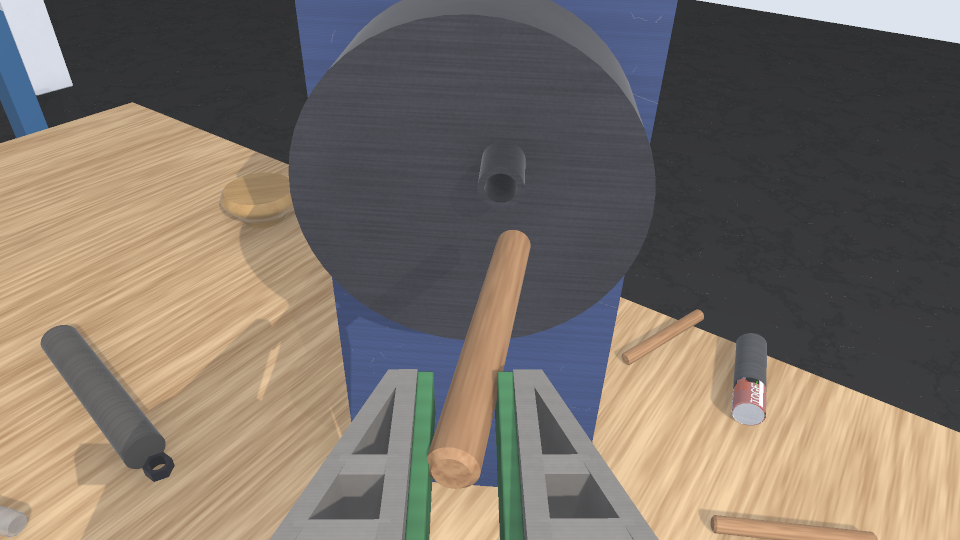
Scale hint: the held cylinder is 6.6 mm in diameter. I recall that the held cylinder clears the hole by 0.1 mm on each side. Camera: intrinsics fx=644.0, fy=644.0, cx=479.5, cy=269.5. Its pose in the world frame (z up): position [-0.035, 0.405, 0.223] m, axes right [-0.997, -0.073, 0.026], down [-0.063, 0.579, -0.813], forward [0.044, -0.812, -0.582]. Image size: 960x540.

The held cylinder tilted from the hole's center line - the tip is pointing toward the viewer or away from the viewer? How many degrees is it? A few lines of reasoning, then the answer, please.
Tip at x=514, y=243
50 mm back along its center line: x=466, y=417
If it were straight, that would be at x=503, y=449
The difference has a component of 25.8 px toward the viewer
At about 5.11 px/mm, that's 25.8 / 5.11 = 5.0 mm
Its back end leans asin(5.0 / 50) = 6° that way, so its tip points away from the viewer
=> away, 6 degrees

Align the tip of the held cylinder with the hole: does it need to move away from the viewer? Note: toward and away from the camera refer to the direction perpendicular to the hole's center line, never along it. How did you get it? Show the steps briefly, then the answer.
Tip at x=514, y=243, hole at x=500, y=188
Gap along the axis ≈ 14.0 mm
Pushed straight in, it lands at x=516, y=207
Its miss has a component of 17.6 px away from the viewer
Scale that way ≈ 4.17 px/mm
Offset = 17.6 / 4.17 = 4.2 mm
=> no

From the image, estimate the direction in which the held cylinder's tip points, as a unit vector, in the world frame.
[-0.10, -0.99, -0.10]

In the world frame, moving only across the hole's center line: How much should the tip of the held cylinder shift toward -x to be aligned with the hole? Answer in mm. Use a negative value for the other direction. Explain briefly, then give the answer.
Move to the right ≈ -3.5 mm, along [-1.00, 0.00, -0.01]
Move away from the viewer ≈ -4.2 mm, along [0.01, 0.00, -1.00]
x: -3.5 × -1.0 + -4.2 × 0.01 = 3.5 mm
=> -3.5

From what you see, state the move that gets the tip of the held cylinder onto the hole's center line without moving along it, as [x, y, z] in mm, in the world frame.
[3.4, 0.0, 4.3]

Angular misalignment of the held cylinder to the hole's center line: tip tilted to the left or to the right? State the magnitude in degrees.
right, 6 degrees

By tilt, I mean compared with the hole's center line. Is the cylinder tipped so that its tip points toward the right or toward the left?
Its tip points toward the right.

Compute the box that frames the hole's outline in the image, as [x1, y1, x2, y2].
[484, 173, 517, 202]

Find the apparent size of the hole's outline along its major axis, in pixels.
33 px

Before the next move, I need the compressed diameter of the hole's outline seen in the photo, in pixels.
29 px

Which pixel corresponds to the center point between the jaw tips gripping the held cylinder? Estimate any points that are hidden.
x=465, y=391

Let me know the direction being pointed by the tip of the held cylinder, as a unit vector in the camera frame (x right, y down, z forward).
[0.17, -0.48, 0.86]

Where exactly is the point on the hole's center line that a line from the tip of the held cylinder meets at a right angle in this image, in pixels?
x=497, y=223

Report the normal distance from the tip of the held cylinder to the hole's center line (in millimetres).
5.5 mm
